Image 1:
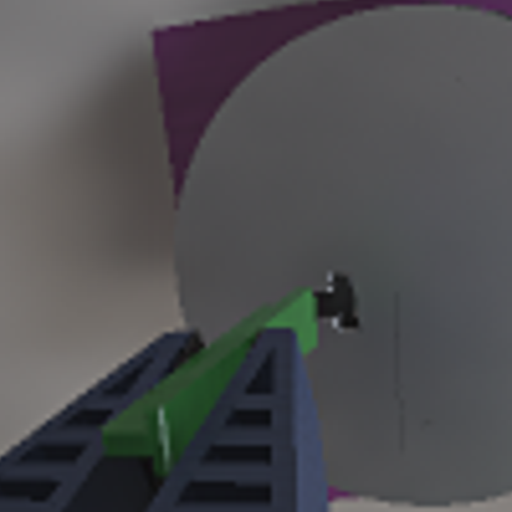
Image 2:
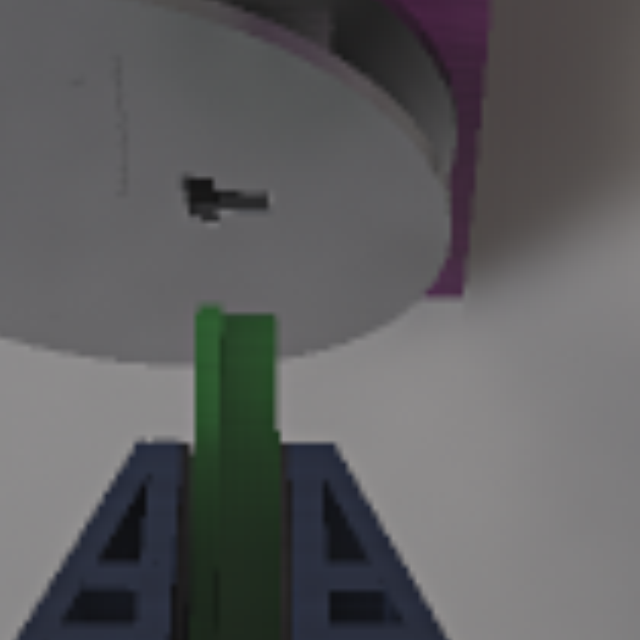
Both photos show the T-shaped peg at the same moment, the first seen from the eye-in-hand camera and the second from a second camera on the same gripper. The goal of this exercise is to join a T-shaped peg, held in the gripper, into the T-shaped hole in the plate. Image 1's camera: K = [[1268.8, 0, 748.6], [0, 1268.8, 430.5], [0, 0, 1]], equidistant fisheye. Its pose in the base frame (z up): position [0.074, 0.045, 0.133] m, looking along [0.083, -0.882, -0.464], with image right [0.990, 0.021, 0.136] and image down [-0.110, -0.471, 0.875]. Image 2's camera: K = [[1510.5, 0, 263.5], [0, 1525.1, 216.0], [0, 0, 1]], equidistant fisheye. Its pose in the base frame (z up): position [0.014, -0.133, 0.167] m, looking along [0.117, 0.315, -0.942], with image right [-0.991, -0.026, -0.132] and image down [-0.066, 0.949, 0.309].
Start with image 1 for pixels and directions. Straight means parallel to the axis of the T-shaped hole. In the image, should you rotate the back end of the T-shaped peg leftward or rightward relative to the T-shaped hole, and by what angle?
Rightward, 7°

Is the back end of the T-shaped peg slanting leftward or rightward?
It slants leftward.

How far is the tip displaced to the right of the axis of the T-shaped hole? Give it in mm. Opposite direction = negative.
-2

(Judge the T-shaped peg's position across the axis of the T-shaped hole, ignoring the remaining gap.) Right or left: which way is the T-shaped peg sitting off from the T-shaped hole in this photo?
left

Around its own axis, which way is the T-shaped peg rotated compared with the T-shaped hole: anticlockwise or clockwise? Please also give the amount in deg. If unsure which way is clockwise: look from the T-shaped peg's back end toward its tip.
clockwise, 4°

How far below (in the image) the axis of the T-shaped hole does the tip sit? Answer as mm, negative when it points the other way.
-2

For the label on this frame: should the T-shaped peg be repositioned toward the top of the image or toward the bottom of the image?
Bottom

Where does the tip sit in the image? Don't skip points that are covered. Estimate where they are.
(289, 315)

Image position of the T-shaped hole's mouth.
(326, 305)

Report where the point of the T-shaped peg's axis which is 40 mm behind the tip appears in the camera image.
(155, 426)

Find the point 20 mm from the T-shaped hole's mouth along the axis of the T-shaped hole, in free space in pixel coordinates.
(293, 347)

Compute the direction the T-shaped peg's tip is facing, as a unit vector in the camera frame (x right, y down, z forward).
[0.00, -0.35, 0.94]

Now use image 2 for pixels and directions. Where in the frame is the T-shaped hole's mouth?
(227, 202)

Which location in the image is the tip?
(238, 319)

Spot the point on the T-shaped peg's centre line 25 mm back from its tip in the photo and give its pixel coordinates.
(235, 591)

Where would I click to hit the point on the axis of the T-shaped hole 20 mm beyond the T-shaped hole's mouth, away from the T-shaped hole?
(197, 403)

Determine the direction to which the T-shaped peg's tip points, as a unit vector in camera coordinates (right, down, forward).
[0.00, -0.86, 0.50]

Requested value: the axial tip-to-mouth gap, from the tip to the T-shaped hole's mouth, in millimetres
11 mm

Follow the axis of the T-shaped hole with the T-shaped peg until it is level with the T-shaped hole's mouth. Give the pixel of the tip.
(252, 214)

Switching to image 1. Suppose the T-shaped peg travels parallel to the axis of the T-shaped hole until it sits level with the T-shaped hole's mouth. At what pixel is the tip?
(308, 294)
